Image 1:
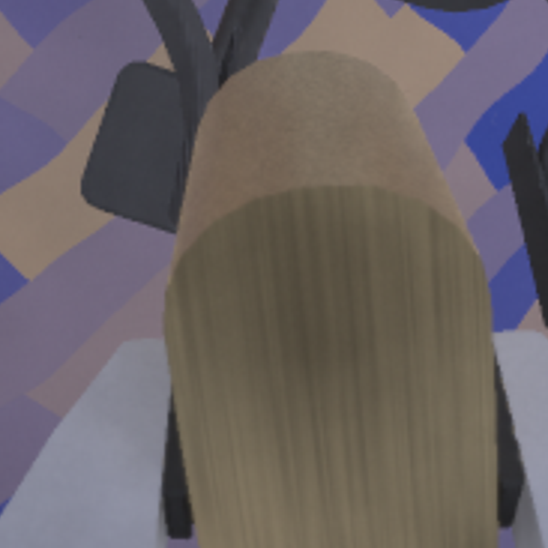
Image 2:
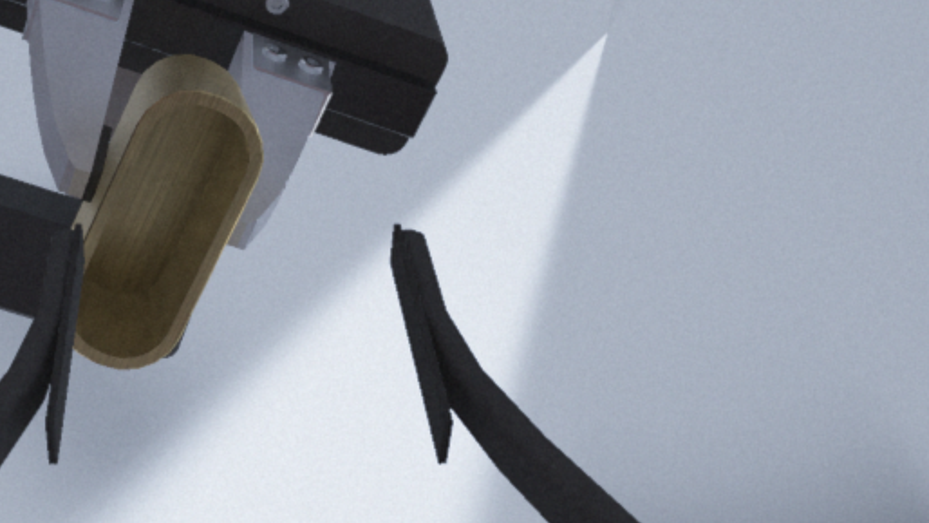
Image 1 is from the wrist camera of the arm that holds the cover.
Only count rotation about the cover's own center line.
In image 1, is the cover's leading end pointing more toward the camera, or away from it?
Away
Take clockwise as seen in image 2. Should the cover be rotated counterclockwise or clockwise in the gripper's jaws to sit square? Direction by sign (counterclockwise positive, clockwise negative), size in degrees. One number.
6
